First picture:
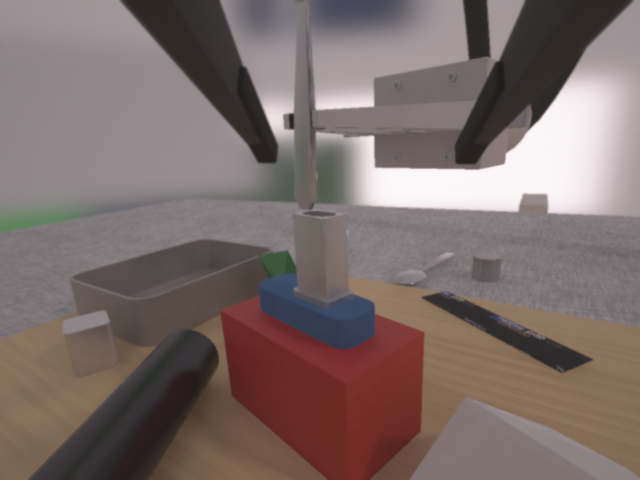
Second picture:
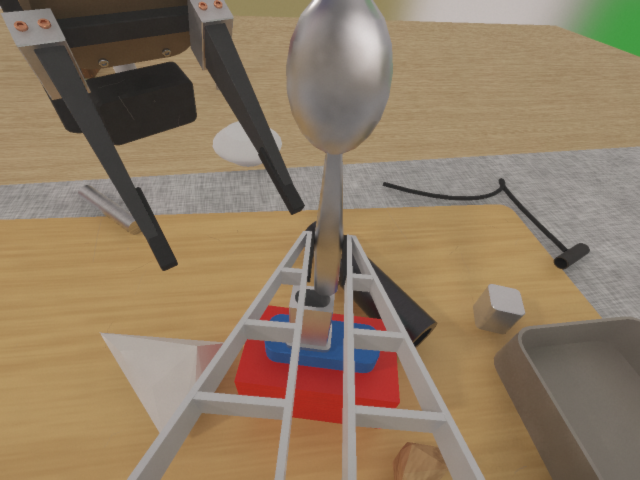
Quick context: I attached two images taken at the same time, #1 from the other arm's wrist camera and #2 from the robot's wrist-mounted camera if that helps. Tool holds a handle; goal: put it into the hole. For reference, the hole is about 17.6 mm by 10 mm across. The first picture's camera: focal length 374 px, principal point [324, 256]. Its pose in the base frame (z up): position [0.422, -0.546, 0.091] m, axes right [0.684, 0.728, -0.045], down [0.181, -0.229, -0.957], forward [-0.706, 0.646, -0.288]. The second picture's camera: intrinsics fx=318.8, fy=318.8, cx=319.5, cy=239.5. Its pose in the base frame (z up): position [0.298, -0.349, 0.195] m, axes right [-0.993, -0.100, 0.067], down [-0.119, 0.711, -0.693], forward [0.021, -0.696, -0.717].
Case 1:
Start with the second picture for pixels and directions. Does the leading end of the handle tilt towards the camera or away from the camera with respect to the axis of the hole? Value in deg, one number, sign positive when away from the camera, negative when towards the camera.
+1
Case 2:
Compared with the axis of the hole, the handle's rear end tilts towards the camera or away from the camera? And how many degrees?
Towards, 1 degree
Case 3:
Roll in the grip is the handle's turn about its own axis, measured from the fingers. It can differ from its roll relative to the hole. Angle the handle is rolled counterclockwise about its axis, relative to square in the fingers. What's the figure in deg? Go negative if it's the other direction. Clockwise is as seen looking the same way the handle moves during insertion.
0
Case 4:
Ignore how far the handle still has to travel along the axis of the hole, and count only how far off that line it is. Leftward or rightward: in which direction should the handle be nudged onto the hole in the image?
Leftward
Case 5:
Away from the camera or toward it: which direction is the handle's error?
Away from the camera.
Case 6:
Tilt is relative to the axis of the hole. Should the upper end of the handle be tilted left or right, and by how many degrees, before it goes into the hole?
Right, 3 degrees
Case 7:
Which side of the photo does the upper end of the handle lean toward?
The left.
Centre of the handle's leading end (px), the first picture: [305, 209]
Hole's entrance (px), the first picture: [319, 213]
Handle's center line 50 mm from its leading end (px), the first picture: [304, 86]
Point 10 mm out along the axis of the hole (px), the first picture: [317, 190]
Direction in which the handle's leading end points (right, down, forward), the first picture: [0.00, 0.95, 0.30]
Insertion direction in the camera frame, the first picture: [0.04, 0.96, 0.29]
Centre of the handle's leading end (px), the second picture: [325, 293]
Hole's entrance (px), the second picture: [312, 298]
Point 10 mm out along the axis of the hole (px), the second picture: [313, 286]
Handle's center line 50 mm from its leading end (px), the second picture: [330, 220]
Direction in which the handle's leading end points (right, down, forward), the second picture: [-0.02, 0.68, 0.73]
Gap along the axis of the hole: 1.8 mm
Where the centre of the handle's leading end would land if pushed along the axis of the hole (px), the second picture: [325, 295]
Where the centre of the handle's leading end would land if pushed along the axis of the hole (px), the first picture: [306, 213]
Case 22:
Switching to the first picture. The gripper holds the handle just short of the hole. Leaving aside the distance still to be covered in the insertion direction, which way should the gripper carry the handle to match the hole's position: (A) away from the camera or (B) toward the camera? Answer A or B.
B
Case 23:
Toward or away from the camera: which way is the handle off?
Away from the camera
